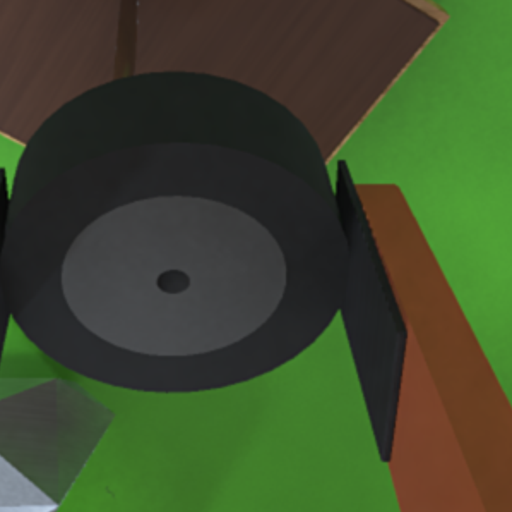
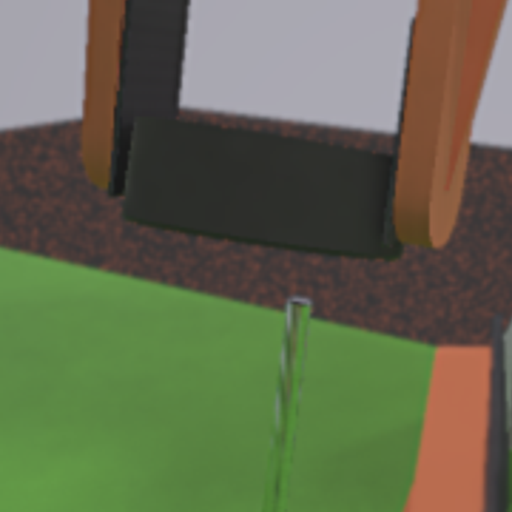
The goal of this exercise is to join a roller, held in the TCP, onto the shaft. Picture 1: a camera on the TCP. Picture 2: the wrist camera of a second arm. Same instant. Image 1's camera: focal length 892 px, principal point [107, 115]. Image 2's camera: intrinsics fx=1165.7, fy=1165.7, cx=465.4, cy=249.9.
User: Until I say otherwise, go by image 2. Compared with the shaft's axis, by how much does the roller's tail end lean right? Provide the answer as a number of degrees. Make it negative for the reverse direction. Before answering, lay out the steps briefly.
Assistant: Leading end at [264, 239]
10 mm back along its center line: [274, 170]
If it were straight, that would be at [272, 171]
The difference has a component of 2.3 px right
At about 7.11 px/mm, that's 2.3 / 7.11 = 0.3 mm
Its tail end leans asin(0.3 / 10) = 2° that way, so its leading end points left
=> +2

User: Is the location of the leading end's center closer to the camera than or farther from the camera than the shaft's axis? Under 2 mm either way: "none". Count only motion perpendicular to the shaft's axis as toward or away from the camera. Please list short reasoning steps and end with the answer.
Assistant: Image 2: leading end at [264, 239], shaft at [299, 300]
Image 1: leading end at [169, 200], shaft at [117, 164]
Let g be the gap along the axis, d the offset away from image 2's camera, and s the offset to the right in image 2
s ≈ -5.9 mm
In image 2 it looks 8.0 mm out along the axis: 0.98 g + 0.21 d = 8.0
In image 1 it looks 4.1 mm out along the axis: 0.52 g + 0.75 d + 0.41 s = 4.1
Solving: g = 7.4 mm, d = 3.6 mm
=> Farther

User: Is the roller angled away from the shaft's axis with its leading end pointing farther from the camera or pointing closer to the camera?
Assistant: Closer

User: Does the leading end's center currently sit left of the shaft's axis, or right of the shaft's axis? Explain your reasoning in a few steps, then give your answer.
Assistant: Leading end at [264, 239], shaft at [299, 300]
Gap along the axis ≈ 7.4 mm
Pushed straight on, it lands at [258, 290]
Its miss has a component of 41.9 px left
Scale that way ≈ 7.06 px/mm
Offset = 41.9 / 7.06 = 5.9 mm
=> Left
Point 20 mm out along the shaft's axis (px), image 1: [111, 254]
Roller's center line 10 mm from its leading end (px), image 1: [172, 255]
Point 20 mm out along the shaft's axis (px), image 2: [316, 160]
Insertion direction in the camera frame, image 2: [-0.14, 0.98, 0.15]
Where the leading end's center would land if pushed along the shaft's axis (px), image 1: [168, 169]
